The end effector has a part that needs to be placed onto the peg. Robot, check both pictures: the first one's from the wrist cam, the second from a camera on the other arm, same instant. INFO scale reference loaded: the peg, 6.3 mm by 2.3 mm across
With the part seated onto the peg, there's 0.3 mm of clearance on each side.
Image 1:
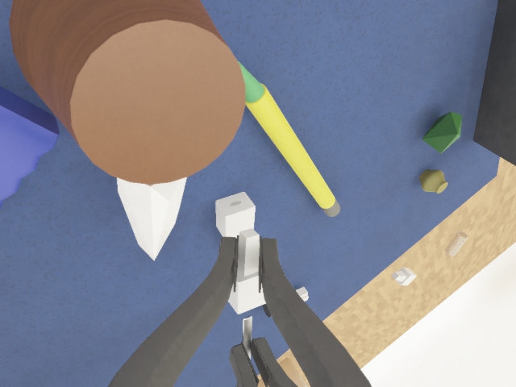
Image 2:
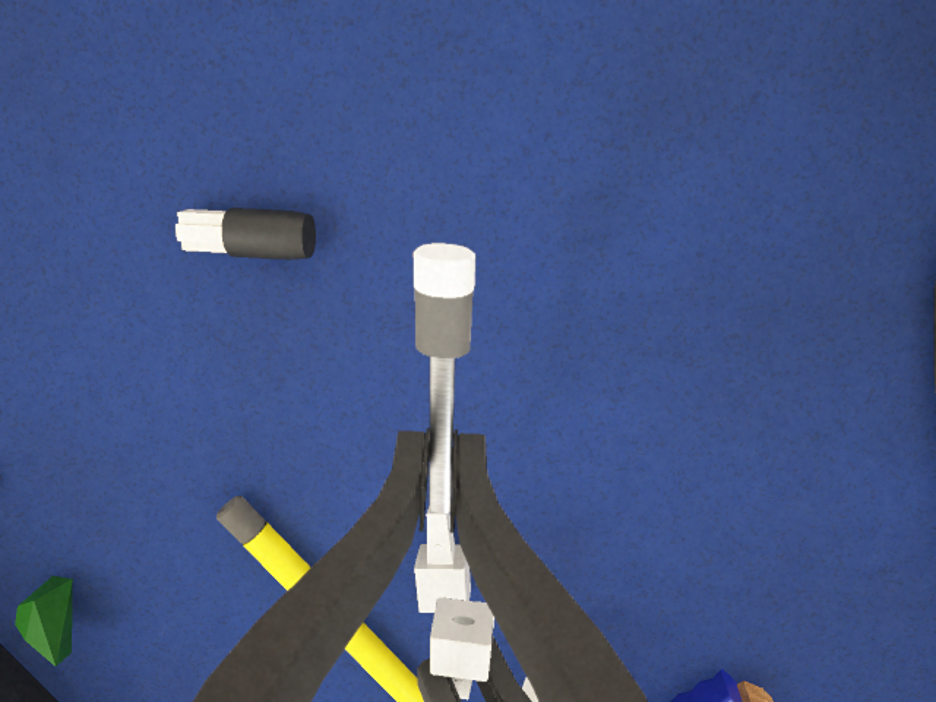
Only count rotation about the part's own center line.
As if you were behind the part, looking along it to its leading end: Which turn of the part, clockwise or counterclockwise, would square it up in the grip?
Clockwise
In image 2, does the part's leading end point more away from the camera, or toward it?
Toward
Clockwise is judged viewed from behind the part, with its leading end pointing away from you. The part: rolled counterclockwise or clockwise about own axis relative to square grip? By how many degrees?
Counterclockwise, 31.1 deg
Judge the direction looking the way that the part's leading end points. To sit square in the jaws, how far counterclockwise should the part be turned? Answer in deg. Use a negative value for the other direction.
-31.1
